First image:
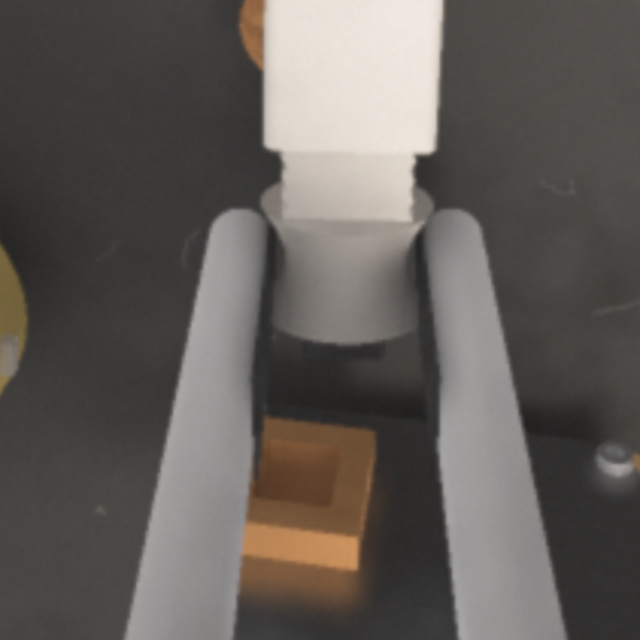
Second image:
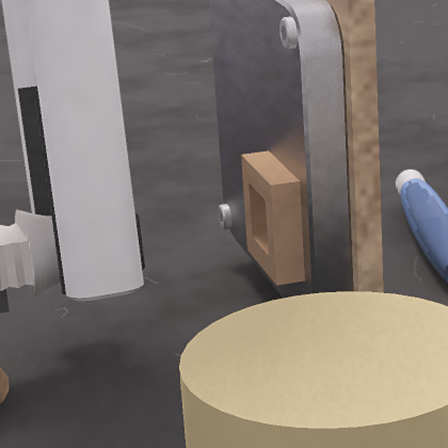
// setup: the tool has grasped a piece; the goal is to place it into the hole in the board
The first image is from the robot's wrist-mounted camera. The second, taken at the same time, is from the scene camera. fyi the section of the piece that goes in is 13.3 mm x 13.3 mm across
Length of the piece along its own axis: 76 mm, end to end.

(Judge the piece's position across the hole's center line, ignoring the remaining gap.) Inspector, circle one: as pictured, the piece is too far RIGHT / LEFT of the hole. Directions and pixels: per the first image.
Right

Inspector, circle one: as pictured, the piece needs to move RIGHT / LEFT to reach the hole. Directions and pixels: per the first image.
Left

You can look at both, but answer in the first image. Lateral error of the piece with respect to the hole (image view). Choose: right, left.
Right

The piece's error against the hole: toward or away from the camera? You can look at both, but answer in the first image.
Away

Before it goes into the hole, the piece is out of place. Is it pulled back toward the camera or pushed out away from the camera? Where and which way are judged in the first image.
Pushed out

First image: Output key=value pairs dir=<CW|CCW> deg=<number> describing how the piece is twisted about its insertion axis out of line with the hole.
dir=CCW deg=8
